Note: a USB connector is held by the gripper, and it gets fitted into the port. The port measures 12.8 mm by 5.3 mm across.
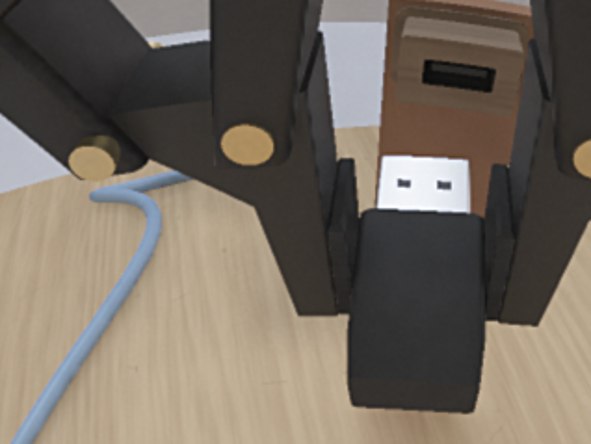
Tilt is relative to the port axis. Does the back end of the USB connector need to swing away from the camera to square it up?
No

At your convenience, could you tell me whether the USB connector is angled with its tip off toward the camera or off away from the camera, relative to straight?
Toward

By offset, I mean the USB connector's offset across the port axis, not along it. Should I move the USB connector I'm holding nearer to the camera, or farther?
I should move it nearer.

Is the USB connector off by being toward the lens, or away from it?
Away from the lens, 2.8 mm.

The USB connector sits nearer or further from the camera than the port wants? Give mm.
Further, 2.8 mm.

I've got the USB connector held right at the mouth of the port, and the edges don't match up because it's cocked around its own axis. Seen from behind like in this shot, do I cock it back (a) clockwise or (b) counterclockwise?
a

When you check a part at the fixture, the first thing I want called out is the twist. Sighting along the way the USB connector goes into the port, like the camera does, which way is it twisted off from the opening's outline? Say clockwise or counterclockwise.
counterclockwise

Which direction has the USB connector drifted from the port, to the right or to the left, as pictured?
It has drifted to the left.
